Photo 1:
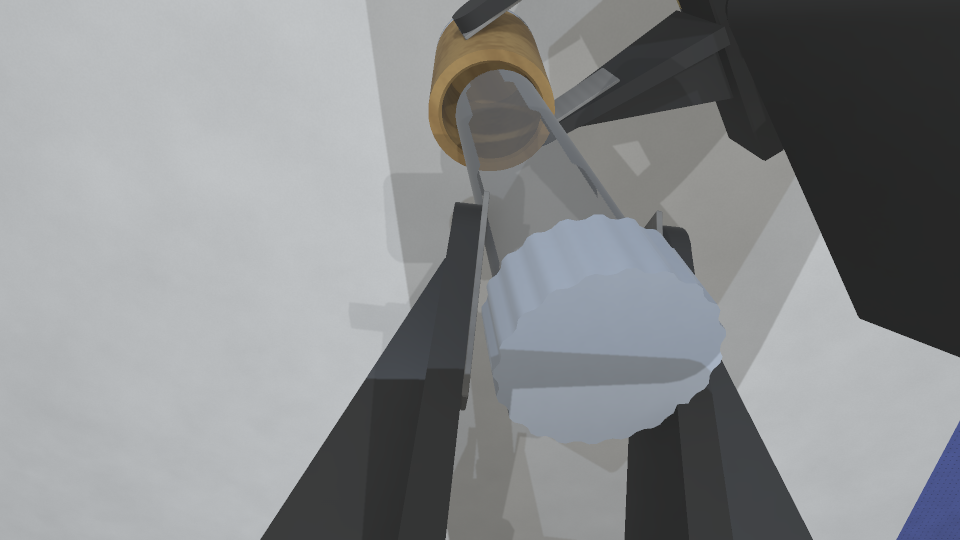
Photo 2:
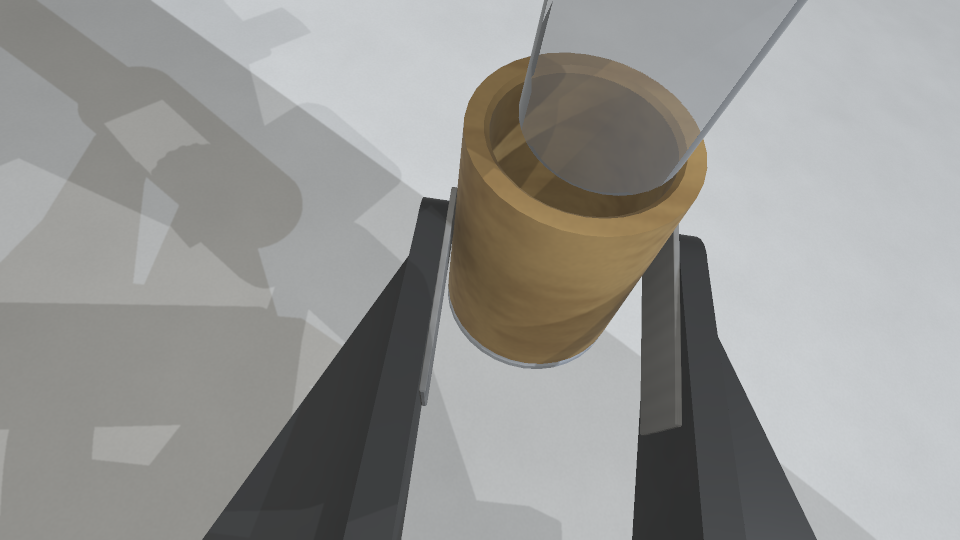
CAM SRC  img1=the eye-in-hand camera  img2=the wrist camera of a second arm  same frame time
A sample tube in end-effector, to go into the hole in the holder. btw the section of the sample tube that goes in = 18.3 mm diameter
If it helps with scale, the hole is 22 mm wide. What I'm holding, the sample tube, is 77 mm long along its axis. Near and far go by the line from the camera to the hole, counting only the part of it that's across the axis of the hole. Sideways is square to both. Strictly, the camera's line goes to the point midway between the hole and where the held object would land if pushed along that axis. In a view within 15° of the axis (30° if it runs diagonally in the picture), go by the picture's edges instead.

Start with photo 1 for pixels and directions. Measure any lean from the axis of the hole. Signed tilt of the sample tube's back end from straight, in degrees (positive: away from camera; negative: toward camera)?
-4°
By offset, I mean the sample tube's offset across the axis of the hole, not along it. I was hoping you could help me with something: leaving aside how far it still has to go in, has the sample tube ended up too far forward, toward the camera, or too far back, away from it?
forward
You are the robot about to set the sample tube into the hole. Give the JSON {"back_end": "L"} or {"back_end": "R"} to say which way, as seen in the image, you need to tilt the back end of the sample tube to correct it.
{"back_end": "L"}
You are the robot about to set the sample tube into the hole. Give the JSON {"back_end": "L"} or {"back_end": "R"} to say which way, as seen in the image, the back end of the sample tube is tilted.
{"back_end": "R"}
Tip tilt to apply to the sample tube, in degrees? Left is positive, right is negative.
-6°
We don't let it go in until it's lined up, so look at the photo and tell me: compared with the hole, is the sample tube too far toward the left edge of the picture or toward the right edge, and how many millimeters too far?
Toward the right edge, 1.4 mm
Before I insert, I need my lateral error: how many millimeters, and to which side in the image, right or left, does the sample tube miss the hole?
1.4 mm, right
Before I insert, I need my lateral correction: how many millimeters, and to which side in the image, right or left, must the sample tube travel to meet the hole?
1.4 mm, left
